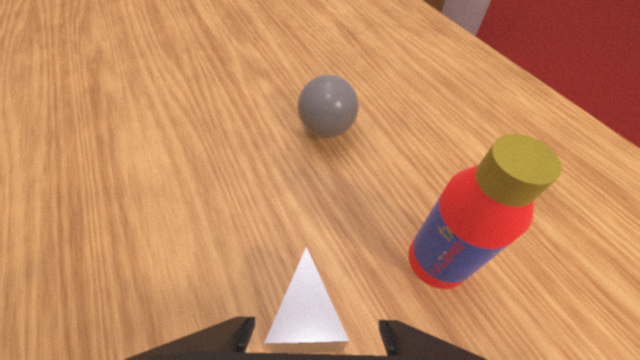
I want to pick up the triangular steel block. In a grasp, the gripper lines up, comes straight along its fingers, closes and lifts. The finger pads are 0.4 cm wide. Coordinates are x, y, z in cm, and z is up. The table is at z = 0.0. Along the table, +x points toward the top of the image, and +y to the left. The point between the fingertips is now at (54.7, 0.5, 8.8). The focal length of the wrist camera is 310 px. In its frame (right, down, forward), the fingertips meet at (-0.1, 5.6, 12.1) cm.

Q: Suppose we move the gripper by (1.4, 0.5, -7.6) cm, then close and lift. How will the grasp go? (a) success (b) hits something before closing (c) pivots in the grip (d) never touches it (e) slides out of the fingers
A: a

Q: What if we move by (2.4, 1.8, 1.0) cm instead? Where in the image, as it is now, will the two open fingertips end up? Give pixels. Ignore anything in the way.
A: (215, 251) and (332, 253)

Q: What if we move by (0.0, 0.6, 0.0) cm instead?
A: (239, 321) and (362, 323)

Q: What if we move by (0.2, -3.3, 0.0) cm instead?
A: (338, 315) and (459, 318)
